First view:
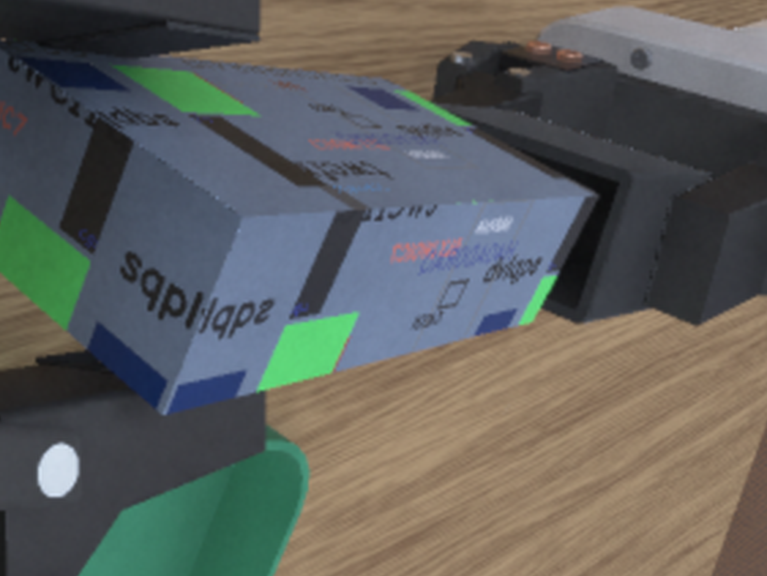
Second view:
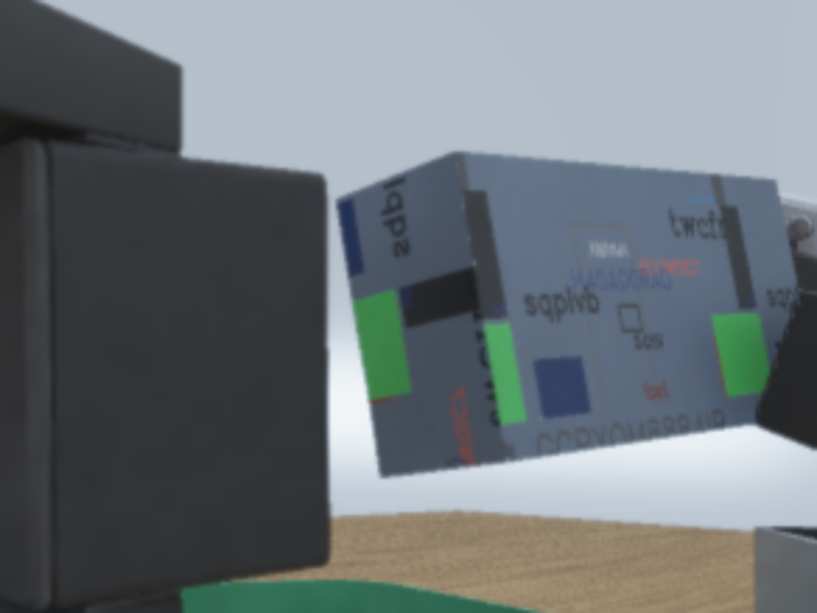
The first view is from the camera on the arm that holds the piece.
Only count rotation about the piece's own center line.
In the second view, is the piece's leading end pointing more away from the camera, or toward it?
toward
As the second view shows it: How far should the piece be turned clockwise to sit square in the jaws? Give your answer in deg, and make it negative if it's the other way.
29
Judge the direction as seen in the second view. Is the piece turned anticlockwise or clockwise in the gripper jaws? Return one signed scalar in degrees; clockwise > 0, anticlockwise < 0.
-29
